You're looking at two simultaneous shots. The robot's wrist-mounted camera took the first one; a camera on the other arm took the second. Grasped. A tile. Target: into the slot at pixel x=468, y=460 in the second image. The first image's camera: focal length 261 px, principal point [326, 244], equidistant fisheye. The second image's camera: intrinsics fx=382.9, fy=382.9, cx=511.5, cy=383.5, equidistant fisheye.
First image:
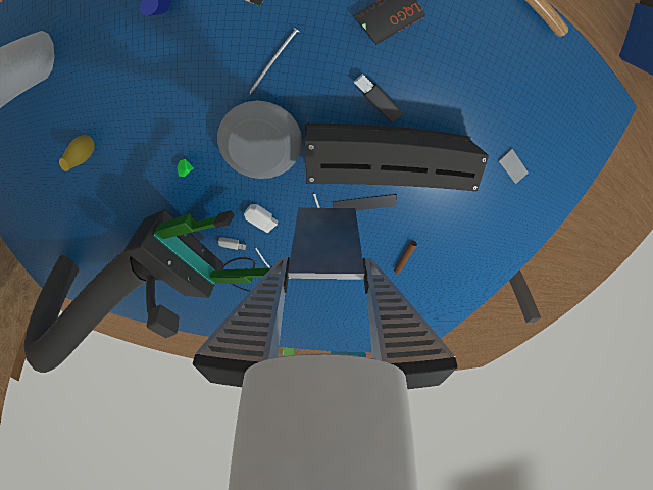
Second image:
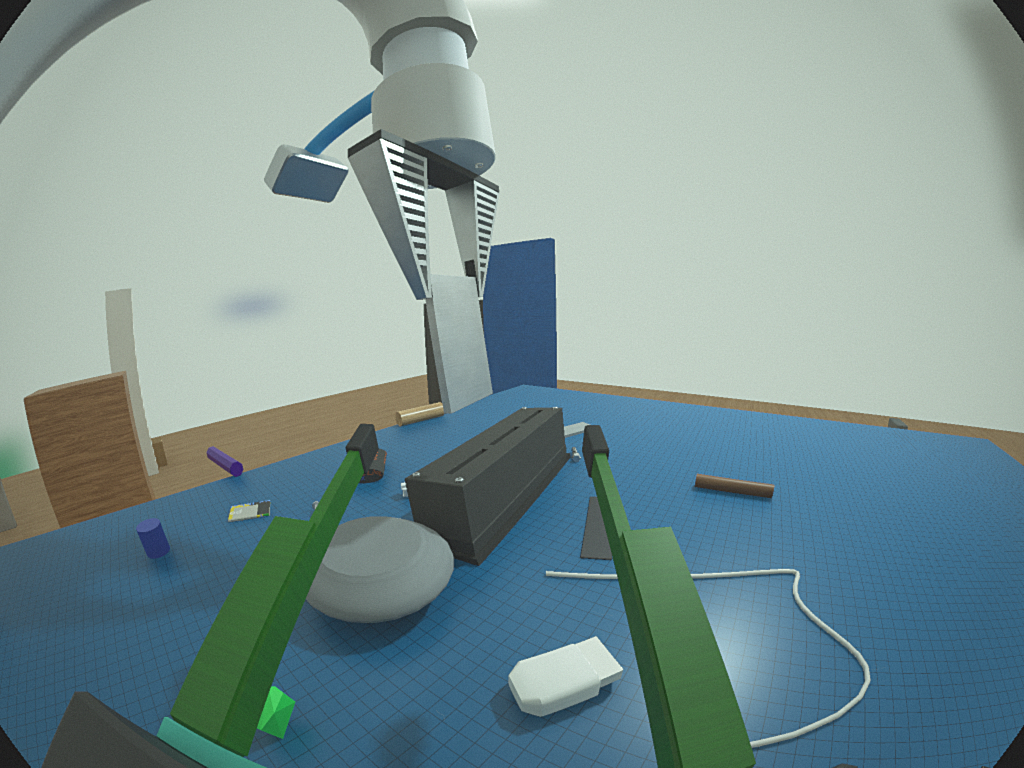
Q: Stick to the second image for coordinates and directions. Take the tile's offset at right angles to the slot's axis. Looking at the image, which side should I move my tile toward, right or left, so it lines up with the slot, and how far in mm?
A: Left, 6.5 mm
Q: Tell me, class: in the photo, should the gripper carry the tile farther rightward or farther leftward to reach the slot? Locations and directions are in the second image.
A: It should carry it farther leftward.
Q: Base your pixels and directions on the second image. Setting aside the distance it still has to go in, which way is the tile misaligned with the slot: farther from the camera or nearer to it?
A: Nearer
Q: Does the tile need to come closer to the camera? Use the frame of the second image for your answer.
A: No.
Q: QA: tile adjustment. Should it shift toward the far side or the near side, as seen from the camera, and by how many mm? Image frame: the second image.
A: Far side, 25.4 mm
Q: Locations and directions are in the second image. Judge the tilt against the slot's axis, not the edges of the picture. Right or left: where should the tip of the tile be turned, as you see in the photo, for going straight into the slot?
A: left
